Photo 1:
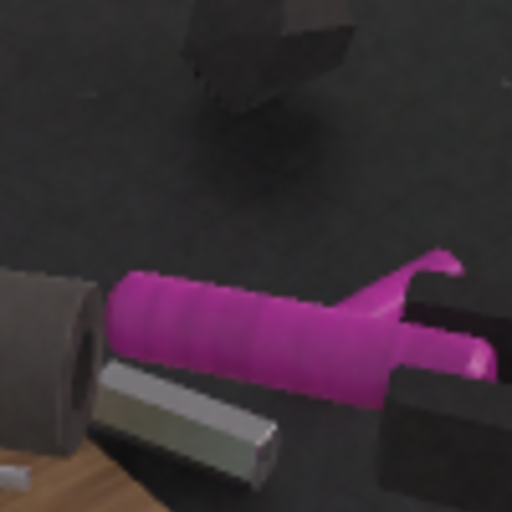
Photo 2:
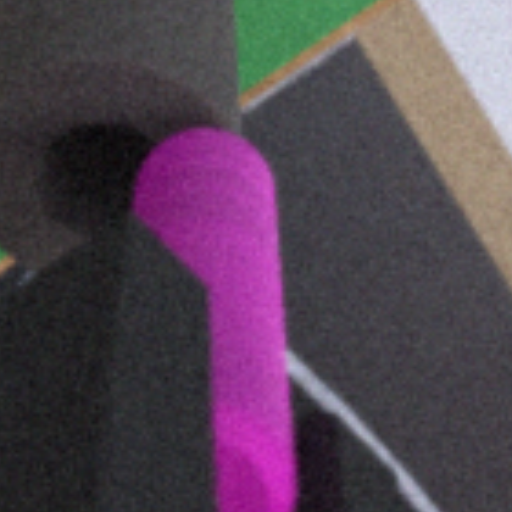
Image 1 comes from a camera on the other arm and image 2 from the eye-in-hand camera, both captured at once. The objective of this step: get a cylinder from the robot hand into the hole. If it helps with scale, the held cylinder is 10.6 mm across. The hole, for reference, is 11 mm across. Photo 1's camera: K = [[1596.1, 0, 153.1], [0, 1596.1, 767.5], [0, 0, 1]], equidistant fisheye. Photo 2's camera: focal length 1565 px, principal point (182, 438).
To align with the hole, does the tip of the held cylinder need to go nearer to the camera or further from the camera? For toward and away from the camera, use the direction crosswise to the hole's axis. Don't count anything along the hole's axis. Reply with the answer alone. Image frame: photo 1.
further
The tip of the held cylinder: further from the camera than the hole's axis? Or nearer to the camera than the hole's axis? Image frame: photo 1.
nearer
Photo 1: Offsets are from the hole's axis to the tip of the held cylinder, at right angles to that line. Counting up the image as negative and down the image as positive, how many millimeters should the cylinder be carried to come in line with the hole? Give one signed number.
+8 mm
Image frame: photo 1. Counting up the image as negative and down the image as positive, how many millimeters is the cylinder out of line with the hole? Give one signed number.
-8 mm
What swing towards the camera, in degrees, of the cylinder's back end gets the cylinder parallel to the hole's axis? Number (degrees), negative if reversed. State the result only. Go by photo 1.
-14.7
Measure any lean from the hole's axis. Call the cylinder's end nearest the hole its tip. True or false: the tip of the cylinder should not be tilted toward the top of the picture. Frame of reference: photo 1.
True
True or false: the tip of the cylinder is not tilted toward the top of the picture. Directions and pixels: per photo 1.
False
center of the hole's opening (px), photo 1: (83, 371)
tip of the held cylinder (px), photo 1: (119, 312)
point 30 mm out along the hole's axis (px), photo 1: (323, 410)
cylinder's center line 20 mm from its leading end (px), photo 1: (271, 341)
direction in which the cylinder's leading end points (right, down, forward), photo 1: [-0.89, -0.28, 0.35]
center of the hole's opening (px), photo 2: (103, 181)
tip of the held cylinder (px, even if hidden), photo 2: (205, 188)
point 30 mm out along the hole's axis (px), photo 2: (89, 444)
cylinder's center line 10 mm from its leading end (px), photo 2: (203, 237)
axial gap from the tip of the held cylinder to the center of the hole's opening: 4 mm
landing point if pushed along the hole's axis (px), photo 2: (204, 160)
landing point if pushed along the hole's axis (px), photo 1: (89, 307)
